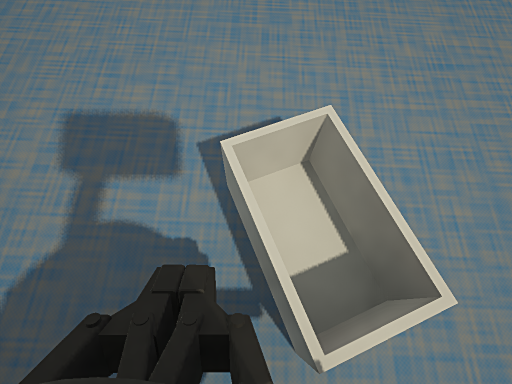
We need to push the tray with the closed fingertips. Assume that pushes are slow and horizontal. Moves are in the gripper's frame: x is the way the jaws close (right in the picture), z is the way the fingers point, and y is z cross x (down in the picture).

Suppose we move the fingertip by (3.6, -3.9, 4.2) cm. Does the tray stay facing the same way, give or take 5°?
No.

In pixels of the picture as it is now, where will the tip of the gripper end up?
(270, 165)

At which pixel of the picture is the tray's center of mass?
(311, 231)
